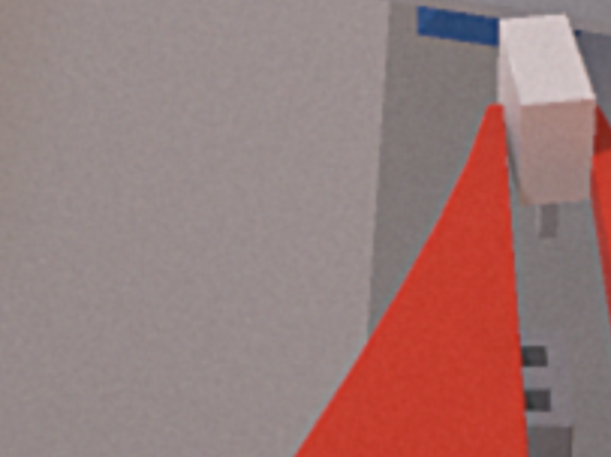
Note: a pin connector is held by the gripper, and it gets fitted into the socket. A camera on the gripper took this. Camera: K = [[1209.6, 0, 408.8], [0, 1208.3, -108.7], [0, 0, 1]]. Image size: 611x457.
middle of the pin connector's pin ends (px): (540, 209)
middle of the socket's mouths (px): (536, 375)
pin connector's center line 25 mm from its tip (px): (544, 65)
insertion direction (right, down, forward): [0.02, 0.89, 0.45]
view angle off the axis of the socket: 41.3°
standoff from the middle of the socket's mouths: 32.3 mm
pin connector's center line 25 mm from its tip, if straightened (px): (546, 57)
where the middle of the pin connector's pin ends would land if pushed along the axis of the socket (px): (534, 377)
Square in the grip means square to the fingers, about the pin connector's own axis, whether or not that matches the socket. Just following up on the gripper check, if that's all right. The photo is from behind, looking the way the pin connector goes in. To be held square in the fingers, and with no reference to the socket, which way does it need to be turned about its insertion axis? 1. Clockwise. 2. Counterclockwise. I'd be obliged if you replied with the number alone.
1
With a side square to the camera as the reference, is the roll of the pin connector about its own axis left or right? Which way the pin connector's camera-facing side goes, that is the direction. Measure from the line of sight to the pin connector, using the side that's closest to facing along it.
right
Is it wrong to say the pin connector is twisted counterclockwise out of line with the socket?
No
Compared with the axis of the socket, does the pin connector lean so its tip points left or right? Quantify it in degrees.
right, 0.4°
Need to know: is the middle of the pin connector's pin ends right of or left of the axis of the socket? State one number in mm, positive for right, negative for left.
-0.2
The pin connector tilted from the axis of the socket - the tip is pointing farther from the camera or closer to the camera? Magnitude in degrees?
farther, 3.8°
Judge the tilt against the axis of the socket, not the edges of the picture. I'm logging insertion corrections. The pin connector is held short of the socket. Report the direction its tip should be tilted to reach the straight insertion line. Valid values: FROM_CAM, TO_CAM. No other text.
TO_CAM
